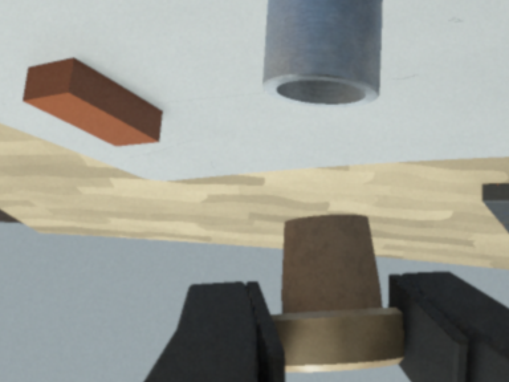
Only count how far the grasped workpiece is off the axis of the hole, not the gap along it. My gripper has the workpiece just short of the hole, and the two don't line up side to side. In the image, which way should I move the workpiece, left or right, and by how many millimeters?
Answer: Left, 2.2 mm
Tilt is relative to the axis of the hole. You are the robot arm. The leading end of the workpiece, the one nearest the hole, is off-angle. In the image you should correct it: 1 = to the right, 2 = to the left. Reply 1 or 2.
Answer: 1
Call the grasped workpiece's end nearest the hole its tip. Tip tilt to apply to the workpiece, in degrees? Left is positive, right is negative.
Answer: -8°
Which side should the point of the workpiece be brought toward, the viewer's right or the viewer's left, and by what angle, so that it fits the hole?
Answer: The viewer's right, 8°
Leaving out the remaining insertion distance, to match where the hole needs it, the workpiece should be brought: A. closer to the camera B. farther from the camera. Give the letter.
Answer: B
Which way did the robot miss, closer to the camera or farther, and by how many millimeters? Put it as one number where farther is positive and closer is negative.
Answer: -14.9 mm
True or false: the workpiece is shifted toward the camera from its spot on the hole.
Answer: True
